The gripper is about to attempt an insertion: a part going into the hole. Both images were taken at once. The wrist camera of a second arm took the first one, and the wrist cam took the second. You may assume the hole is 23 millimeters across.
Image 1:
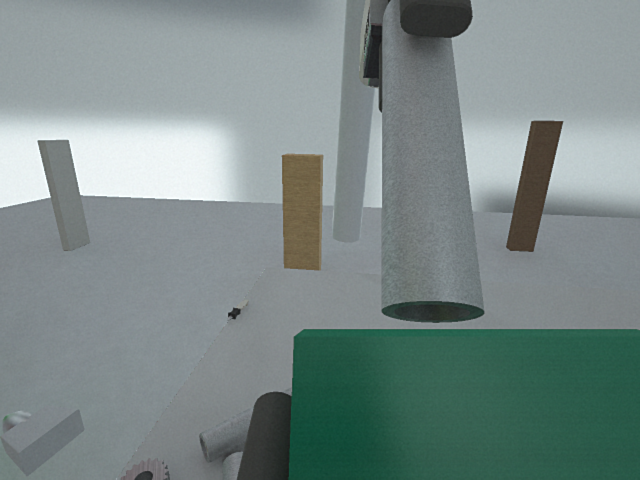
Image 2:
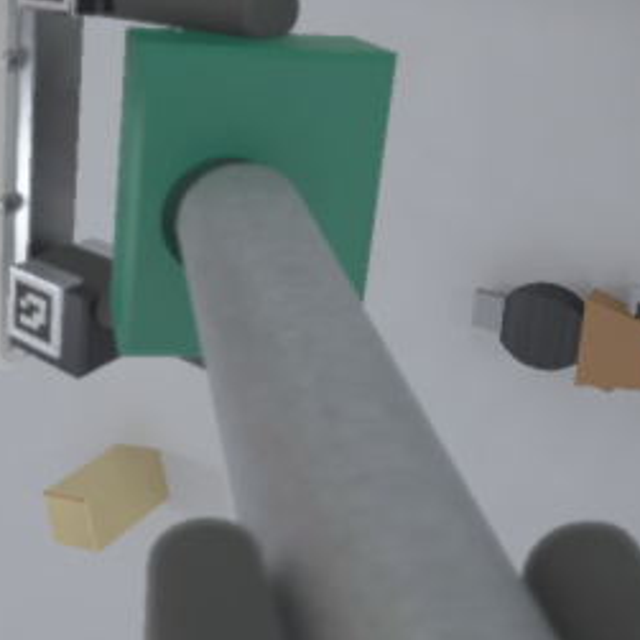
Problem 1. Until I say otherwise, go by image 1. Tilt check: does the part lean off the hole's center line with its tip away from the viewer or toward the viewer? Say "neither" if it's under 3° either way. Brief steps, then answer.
Tip at (430, 313)
50 mm back along its center line: (420, 134)
If it were straight, that would be at (404, 141)
The difference has a component of 3.3 px toward the viewer
At about 2.44 px/mm, that's 3.3 / 2.44 = 1.4 mm
Its tail end leans asin(1.4 / 50) = 2° that way, so its tip points away from the viewer
Answer: neither

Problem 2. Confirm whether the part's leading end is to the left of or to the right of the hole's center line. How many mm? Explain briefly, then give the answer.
Tip at (430, 313), hole at (446, 345)
Gap along the axis ≈ 7.0 mm
Pushed straight in, it lands at (435, 346)
Its miss has a component of 10.4 px to the left
Scale that way ≈ 5.04 px/mm
Offset = 10.4 / 5.04 = 2.1 mm
Answer: left, 2.1 mm

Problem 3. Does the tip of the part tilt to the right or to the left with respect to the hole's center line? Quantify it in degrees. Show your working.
Tip at (430, 313)
50 mm back along its center line: (420, 134)
If it were straight, that would be at (404, 141)
The difference has a component of 17.4 px to the right
At about 3.7 px/mm, that's 17.4 / 3.7 = 4.7 mm
Its tail end leans asin(4.7 / 50) = 5° that way, so its tip points to the left
Answer: left, 5°
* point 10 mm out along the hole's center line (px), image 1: (438, 298)
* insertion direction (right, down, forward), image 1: [0.00, 0.89, -0.46]
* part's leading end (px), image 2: (240, 223)
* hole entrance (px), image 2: (225, 219)
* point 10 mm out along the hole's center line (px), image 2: (237, 239)
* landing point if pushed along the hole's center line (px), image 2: (231, 209)

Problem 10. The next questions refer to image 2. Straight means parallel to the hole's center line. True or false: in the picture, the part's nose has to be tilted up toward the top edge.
False

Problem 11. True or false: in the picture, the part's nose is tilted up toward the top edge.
True
